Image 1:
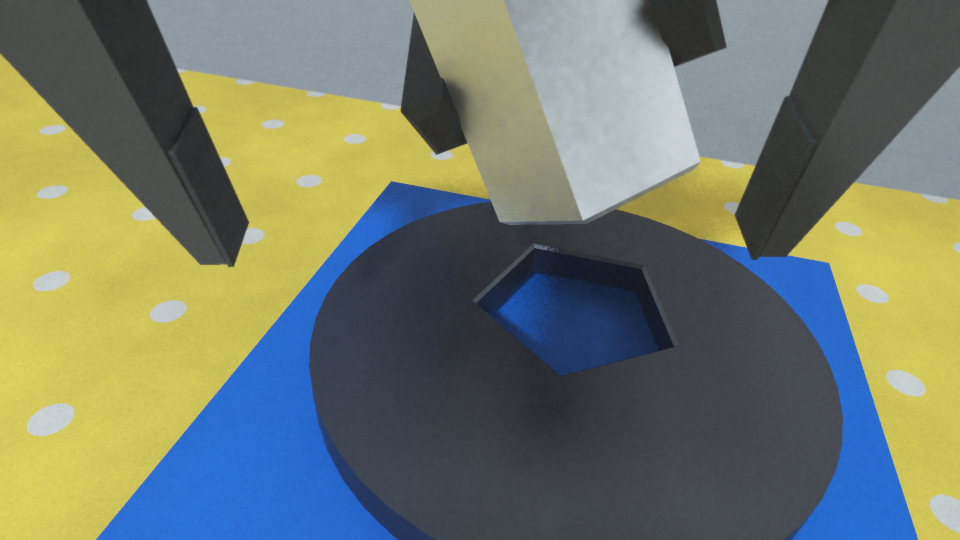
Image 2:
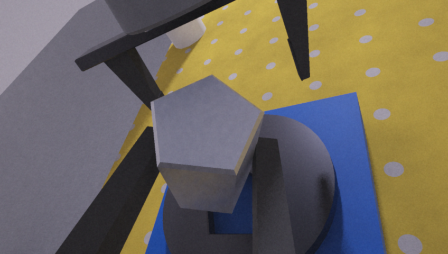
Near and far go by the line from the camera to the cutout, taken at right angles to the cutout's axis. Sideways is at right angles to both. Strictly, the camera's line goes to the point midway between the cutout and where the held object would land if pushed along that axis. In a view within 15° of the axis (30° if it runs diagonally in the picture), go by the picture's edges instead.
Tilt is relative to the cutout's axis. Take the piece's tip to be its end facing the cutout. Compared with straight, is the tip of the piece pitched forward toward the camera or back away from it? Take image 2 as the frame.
The tip is pitched back away from the camera.
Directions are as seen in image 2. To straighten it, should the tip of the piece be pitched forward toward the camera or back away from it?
The tip should be pitched forward toward the camera.
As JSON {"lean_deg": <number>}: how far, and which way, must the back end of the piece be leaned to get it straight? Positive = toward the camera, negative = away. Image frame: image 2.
{"lean_deg": -28.7}
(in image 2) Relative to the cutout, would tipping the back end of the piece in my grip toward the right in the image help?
No
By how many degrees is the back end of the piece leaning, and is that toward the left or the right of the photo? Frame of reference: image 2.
11.5°, toward the right.
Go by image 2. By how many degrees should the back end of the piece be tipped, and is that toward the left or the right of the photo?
11.5°, toward the left.
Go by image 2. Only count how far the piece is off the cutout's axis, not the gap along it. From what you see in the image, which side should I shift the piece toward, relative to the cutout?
The right
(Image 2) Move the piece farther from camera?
Yes
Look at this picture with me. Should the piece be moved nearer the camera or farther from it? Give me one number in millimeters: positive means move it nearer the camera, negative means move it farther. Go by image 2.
-1 mm
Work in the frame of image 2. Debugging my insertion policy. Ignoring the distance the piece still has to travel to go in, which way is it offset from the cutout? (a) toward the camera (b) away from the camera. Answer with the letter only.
a
